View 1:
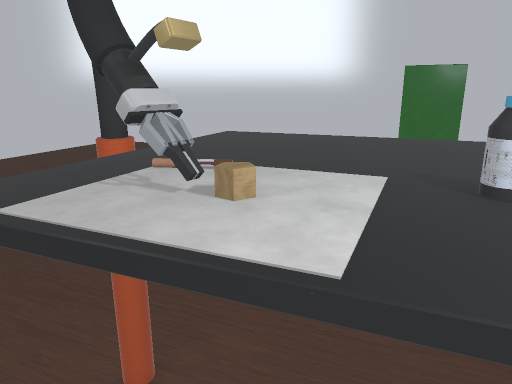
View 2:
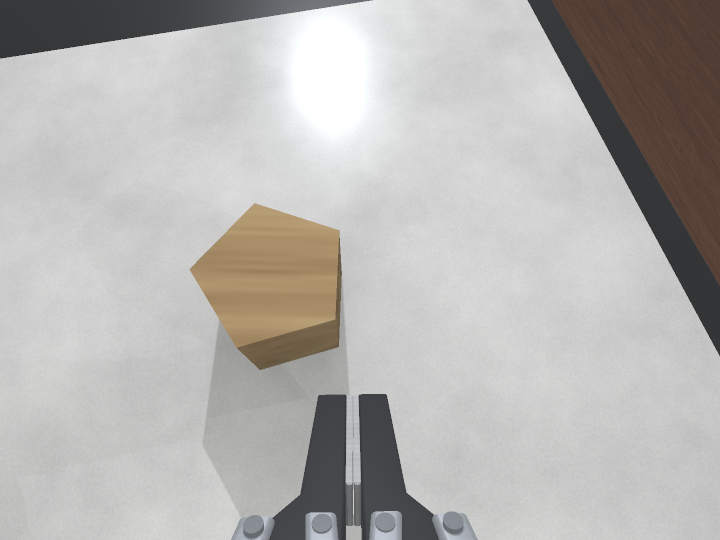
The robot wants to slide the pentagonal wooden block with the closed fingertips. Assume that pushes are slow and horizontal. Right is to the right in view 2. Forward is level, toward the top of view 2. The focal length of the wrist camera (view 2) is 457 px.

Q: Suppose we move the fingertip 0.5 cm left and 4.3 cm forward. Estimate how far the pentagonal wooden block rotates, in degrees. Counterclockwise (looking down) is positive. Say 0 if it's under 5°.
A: 31

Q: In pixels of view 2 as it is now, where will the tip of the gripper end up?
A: [340, 289]

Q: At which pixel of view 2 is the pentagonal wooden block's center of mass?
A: [280, 291]

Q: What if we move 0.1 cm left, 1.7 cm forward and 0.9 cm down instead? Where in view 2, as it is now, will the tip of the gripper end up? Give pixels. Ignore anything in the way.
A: [348, 366]

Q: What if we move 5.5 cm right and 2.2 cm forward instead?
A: [510, 346]
